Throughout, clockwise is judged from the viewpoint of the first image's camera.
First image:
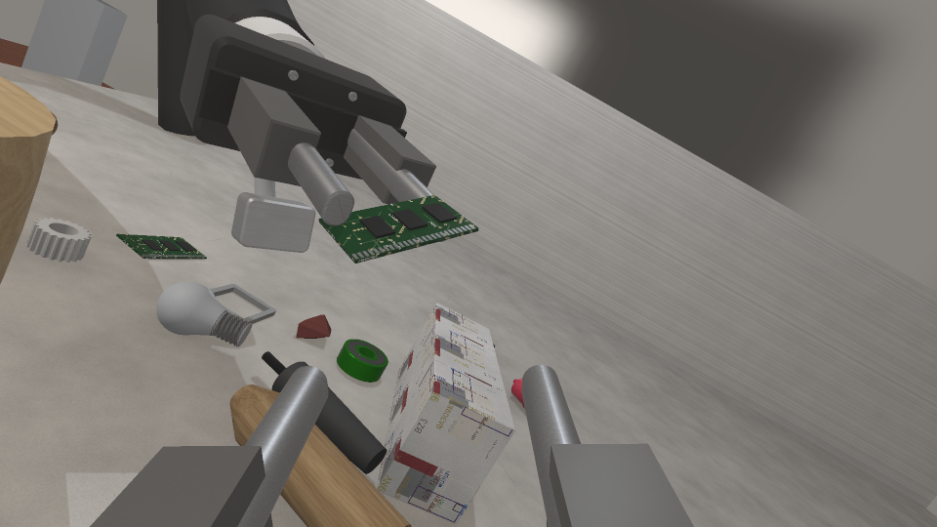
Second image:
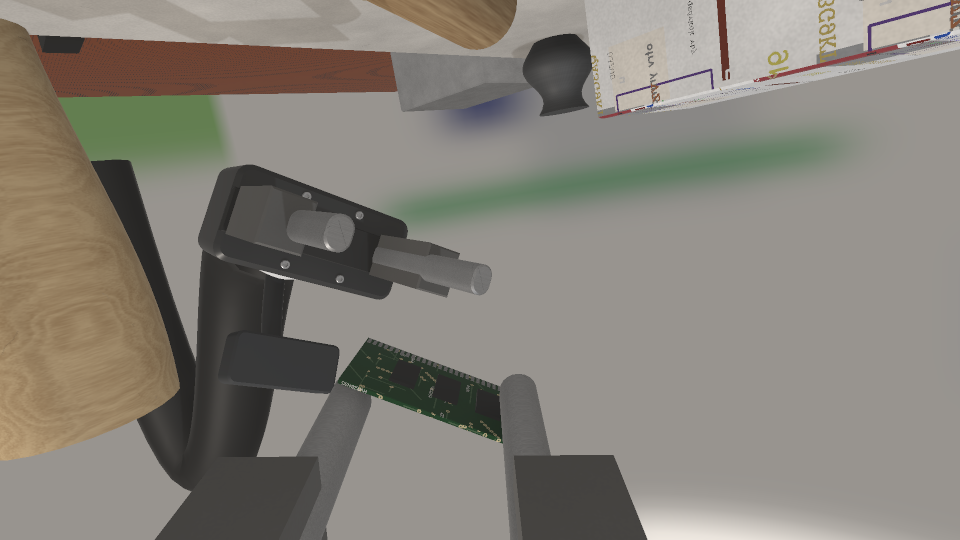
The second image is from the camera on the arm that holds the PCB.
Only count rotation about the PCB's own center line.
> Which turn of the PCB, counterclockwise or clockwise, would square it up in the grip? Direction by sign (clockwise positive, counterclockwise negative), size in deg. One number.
21
